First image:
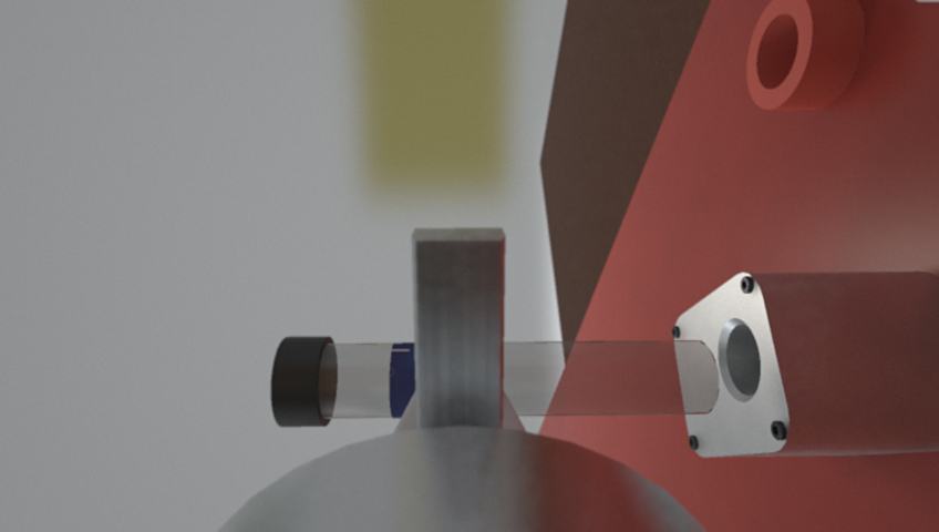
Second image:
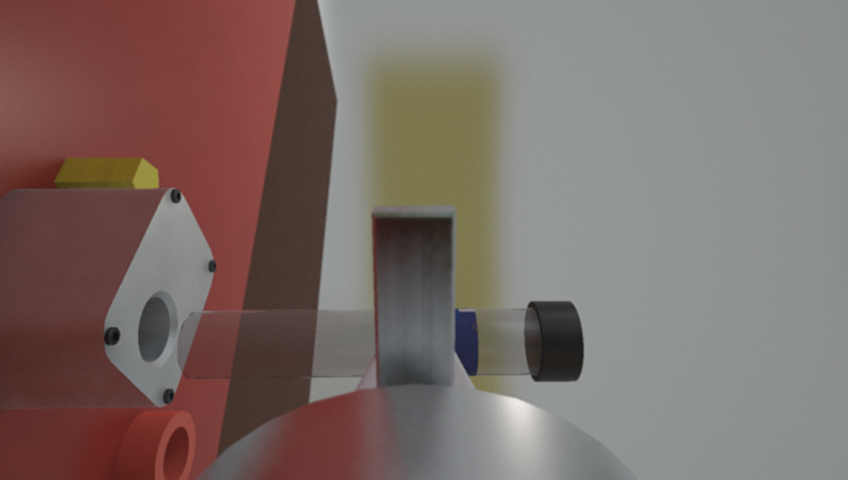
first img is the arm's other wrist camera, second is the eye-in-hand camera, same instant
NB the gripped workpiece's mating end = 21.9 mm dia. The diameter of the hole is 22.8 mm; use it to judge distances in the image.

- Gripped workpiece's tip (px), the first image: (703,376)
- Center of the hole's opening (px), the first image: (737,359)
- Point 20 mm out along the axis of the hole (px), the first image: (676,360)
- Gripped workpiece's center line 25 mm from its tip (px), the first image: (621,377)
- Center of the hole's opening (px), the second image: (159,329)
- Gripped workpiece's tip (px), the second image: (191,344)
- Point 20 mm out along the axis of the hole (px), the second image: (216,328)
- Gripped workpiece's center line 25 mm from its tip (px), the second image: (267,343)
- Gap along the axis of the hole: 16.6 mm
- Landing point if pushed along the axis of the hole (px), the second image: (140,345)
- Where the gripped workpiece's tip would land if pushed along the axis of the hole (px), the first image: (758,376)

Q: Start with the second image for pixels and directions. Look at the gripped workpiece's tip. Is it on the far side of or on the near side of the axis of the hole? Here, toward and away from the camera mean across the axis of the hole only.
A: Near side
